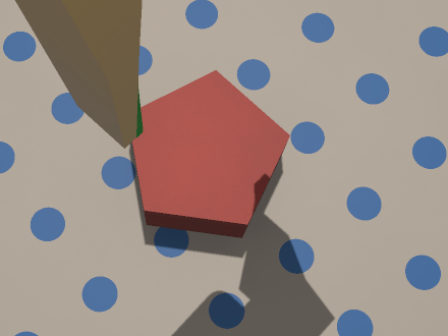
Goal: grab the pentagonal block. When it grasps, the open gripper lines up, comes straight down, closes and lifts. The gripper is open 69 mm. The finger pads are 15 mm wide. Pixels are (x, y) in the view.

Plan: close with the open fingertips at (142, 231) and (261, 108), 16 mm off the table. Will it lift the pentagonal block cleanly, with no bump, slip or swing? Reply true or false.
true
